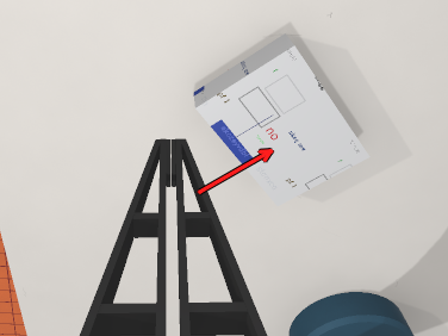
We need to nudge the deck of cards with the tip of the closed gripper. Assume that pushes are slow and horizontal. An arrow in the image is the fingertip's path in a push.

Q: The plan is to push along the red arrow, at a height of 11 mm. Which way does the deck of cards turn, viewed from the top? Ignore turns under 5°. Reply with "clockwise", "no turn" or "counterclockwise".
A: counterclockwise
